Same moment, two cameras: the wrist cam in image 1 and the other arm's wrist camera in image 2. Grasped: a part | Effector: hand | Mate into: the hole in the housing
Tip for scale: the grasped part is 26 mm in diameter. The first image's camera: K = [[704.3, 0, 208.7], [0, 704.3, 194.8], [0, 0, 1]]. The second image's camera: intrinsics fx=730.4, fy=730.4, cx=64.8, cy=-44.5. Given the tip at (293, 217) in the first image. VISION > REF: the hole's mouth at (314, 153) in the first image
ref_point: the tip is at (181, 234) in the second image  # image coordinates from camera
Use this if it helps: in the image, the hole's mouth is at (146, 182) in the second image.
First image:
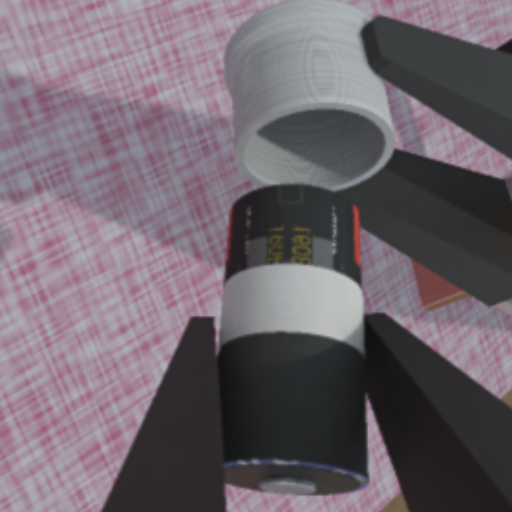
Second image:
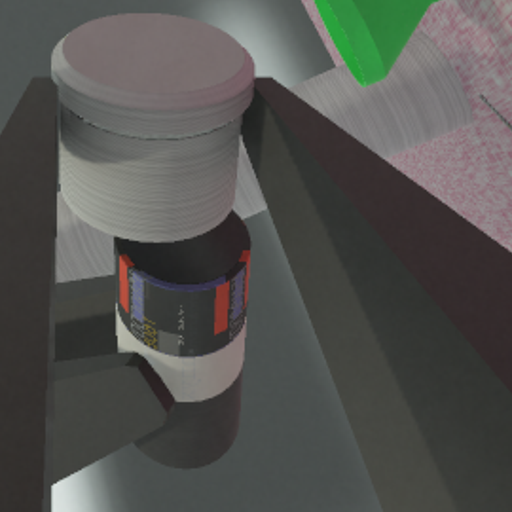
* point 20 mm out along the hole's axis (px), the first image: (324, 239)
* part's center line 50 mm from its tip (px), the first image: (287, 481)
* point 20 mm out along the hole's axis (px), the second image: (143, 269)
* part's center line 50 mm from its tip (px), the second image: (179, 408)
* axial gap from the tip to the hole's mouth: 12.0 mm
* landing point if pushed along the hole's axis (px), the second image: (184, 181)
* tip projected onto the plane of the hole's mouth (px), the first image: (288, 168)
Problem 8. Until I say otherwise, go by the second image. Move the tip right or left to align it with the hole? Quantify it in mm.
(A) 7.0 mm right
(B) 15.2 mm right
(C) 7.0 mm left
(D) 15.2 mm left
C
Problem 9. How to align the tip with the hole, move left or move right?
left
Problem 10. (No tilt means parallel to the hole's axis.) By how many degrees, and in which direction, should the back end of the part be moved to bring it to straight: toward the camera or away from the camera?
5°, toward the camera
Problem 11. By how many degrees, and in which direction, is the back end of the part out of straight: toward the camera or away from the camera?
5°, away from the camera
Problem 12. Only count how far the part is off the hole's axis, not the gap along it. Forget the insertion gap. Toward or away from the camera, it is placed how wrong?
Too far away from the camera
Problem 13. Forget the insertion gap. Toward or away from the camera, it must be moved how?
Toward the camera
